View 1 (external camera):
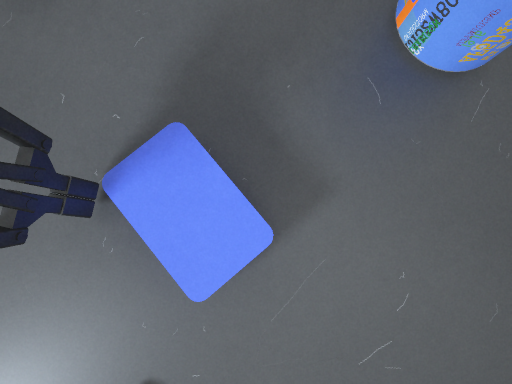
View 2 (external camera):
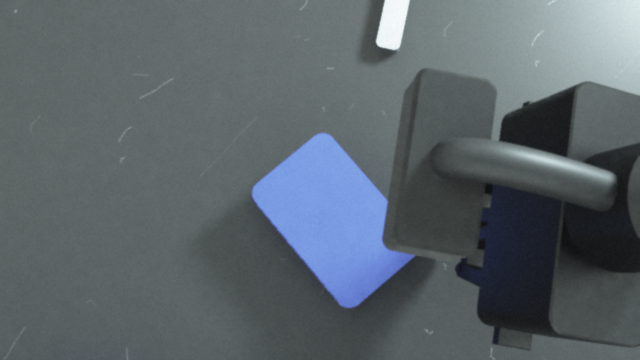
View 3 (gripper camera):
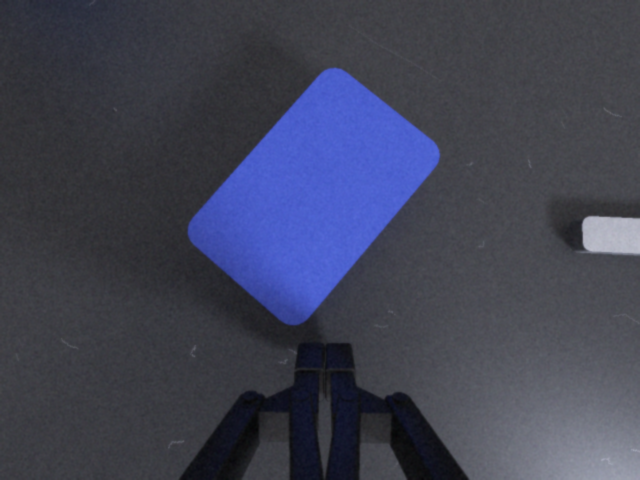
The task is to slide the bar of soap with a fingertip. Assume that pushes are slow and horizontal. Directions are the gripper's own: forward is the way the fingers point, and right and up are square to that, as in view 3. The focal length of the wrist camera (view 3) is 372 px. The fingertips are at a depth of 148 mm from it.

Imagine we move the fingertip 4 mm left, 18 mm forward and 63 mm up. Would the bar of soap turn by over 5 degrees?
Yes

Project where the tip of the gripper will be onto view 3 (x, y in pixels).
[315, 194]
